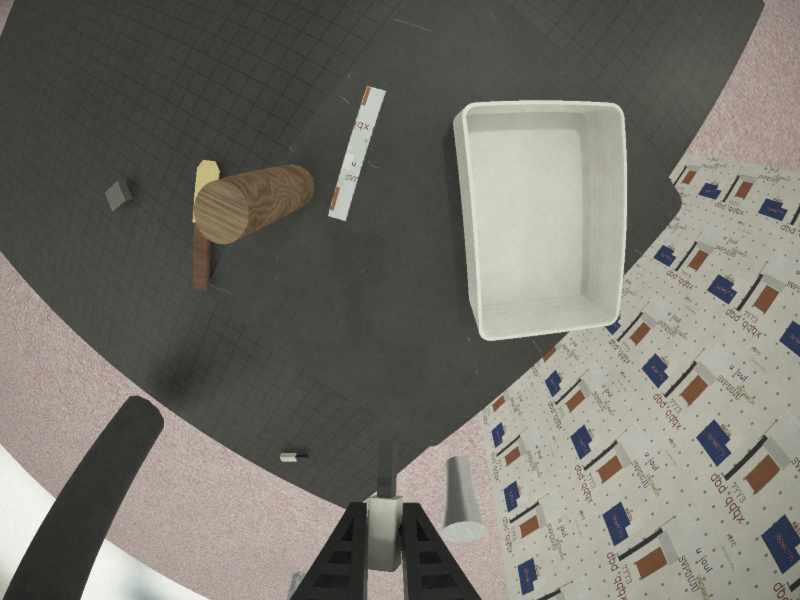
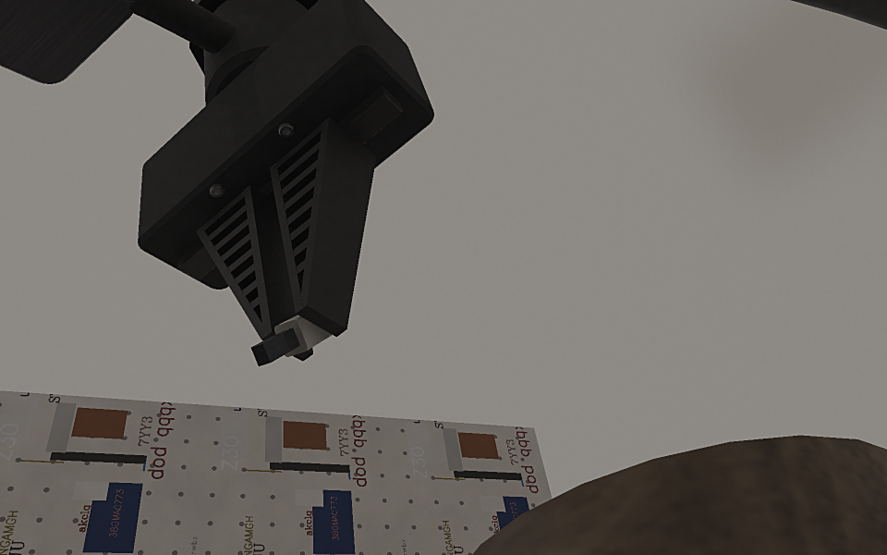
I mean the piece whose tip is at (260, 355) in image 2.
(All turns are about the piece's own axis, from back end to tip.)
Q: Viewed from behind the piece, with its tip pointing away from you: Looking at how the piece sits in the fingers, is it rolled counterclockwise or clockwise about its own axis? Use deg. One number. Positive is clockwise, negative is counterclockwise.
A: -16
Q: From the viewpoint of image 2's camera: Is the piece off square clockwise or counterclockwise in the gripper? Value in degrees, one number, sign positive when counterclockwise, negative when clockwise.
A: -16
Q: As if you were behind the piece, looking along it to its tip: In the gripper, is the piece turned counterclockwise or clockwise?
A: Counterclockwise
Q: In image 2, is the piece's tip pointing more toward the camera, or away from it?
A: Toward
